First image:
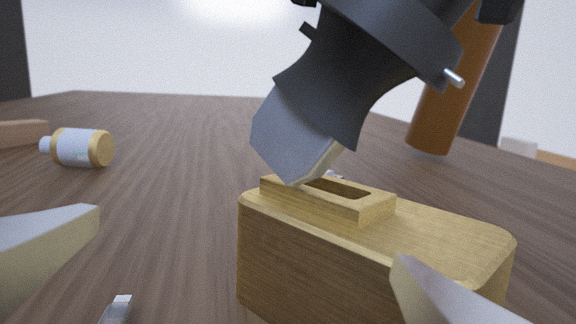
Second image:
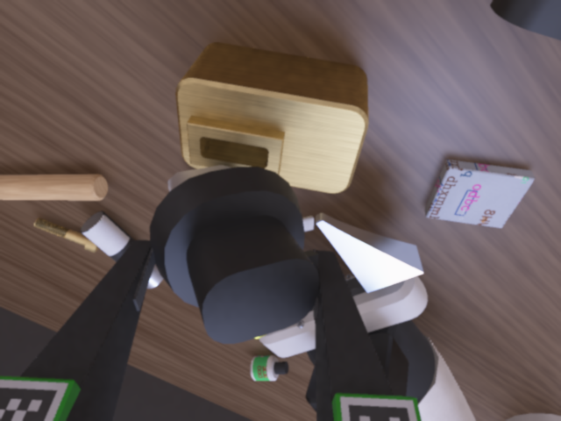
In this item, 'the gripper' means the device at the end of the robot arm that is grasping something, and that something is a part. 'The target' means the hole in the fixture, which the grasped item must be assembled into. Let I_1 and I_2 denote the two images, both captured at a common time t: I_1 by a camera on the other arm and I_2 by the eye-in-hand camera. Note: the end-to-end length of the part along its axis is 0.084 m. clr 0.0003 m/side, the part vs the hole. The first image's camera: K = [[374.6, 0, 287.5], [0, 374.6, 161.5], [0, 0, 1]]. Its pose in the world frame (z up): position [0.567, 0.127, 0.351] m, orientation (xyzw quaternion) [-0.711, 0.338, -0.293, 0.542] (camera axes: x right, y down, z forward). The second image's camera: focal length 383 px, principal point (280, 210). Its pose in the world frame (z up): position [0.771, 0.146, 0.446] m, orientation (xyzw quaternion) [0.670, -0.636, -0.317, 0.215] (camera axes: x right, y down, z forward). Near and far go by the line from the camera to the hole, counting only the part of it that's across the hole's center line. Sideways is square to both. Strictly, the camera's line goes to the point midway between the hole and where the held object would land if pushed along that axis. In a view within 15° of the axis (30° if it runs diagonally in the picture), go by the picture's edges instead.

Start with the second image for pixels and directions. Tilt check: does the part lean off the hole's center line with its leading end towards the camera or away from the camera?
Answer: Away
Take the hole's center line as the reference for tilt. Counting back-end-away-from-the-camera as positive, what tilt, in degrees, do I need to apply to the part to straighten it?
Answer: 26 degrees
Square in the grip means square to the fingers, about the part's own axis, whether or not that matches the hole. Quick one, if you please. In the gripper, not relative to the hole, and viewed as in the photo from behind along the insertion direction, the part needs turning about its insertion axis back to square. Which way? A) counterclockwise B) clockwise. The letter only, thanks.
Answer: B
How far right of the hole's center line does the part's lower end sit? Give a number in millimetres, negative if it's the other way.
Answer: -9
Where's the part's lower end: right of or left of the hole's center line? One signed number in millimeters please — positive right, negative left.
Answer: -9
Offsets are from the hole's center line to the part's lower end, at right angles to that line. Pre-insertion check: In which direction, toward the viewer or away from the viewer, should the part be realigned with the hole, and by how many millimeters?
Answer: Toward the viewer, 15 mm
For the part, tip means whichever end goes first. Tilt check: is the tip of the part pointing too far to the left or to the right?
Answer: left
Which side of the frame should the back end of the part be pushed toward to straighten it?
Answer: Left
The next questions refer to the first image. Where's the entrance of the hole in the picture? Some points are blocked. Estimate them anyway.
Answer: (325, 184)
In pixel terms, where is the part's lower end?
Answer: (273, 163)
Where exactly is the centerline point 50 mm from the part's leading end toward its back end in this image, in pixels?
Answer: (369, 34)
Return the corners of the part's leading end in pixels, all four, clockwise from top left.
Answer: (247, 141), (261, 143), (300, 186), (286, 186)
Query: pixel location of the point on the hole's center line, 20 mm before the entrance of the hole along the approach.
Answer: (330, 125)
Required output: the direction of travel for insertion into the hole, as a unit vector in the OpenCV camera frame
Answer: [-0.05, 0.97, 0.24]
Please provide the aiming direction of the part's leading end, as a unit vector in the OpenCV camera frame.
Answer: [-0.57, 0.75, 0.33]
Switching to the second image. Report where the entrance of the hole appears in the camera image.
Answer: (234, 152)
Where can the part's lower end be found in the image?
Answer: (200, 176)
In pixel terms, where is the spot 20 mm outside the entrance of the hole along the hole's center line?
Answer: (222, 182)
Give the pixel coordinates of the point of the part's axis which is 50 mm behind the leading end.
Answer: (230, 236)
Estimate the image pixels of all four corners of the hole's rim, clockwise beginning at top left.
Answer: (199, 135), (269, 148), (267, 169), (200, 157)
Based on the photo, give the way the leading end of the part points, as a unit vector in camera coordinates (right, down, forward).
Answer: [-0.37, -0.48, 0.79]
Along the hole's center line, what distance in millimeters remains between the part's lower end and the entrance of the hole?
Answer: 6 mm
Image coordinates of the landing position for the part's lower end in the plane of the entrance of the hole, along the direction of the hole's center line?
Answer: (204, 168)
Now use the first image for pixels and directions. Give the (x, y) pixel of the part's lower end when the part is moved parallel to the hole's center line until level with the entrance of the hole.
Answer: (272, 181)
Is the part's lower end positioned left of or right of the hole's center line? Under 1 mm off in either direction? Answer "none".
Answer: Left
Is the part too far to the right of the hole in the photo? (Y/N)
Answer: N
